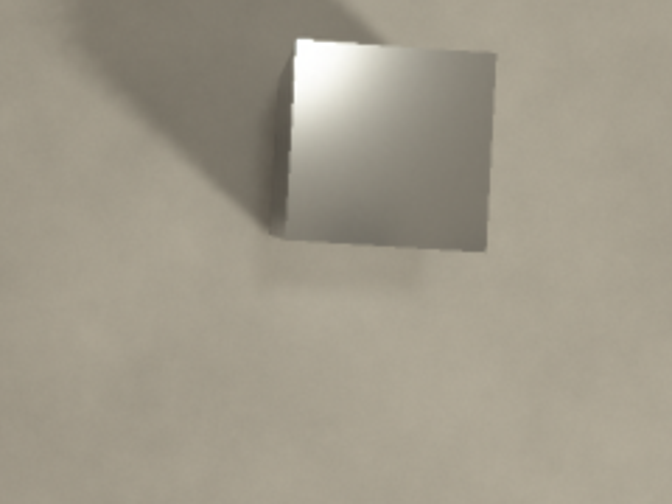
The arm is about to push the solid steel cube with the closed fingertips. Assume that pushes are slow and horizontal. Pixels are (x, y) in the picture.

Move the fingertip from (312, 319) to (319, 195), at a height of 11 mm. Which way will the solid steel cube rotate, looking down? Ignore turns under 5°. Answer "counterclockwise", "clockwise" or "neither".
clockwise
